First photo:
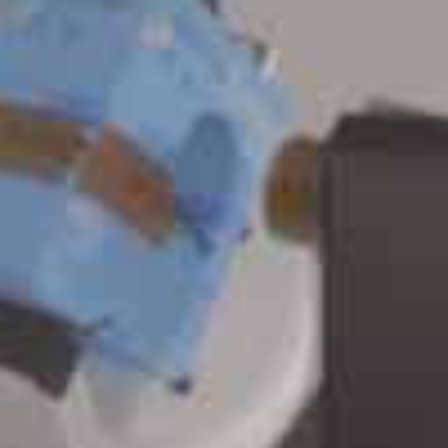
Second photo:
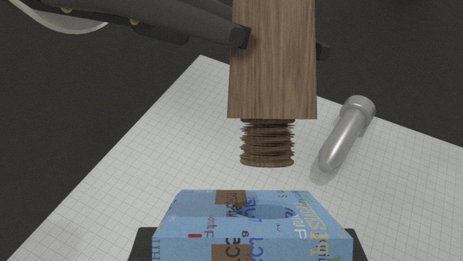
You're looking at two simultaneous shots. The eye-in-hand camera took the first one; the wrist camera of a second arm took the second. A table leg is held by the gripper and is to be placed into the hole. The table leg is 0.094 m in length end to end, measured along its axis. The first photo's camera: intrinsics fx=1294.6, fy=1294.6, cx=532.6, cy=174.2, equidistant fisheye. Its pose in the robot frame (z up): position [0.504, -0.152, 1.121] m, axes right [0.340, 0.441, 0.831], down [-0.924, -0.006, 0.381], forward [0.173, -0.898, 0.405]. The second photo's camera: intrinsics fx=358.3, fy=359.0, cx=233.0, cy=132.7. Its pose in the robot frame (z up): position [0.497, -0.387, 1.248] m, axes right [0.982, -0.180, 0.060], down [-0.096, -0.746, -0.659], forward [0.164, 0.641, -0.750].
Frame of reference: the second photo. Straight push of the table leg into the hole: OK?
Yes. It's lined up and straight, so guide it straight in.
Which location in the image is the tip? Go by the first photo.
[288, 187]
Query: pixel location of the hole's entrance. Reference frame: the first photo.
[212, 170]
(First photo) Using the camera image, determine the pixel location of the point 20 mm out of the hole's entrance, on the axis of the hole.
[330, 196]
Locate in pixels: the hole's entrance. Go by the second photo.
[265, 208]
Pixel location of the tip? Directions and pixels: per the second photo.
[266, 163]
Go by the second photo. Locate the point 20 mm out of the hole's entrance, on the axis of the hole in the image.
[267, 139]
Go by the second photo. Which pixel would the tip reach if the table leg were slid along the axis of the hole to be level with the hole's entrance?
[265, 208]
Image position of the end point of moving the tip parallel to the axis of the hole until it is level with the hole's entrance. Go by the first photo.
[212, 171]
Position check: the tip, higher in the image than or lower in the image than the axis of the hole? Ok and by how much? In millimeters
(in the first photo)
0.0 mm
